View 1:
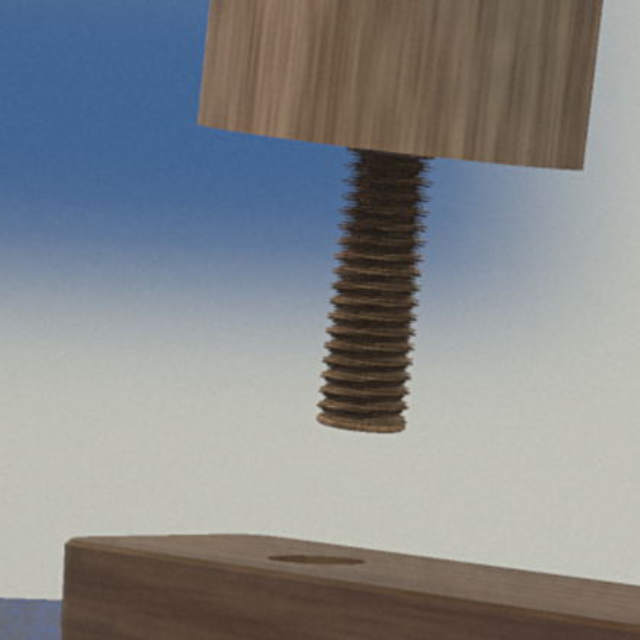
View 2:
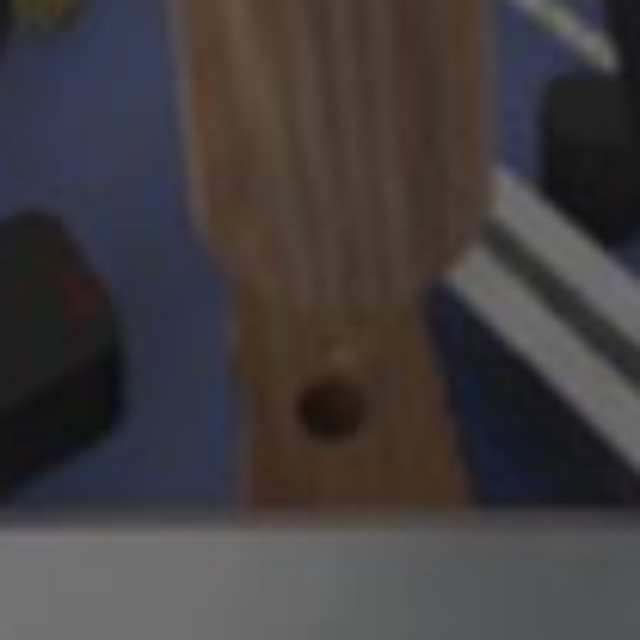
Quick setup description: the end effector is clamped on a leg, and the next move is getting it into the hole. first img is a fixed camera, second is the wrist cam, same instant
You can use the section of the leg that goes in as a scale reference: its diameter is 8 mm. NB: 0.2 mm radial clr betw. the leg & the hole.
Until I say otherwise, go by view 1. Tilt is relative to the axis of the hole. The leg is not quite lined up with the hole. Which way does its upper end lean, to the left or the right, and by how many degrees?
To the right, 3°
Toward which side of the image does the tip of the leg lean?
Left
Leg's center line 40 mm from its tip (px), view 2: (335,50)
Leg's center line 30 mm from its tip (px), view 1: (399,75)
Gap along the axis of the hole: 11.6 mm
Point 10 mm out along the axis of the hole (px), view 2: (328,335)
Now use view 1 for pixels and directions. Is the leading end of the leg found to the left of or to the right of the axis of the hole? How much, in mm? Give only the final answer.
Right, 3.1 mm
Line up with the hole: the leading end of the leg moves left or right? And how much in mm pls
Left, 3.1 mm
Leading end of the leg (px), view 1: (360,425)
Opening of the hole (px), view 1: (317,559)
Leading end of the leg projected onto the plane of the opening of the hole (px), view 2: (357,417)
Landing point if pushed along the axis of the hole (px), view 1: (353,561)
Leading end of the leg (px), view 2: (353,332)
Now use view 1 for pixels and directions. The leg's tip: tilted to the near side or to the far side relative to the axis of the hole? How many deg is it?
Far side, 6 degrees
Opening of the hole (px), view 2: (332,408)
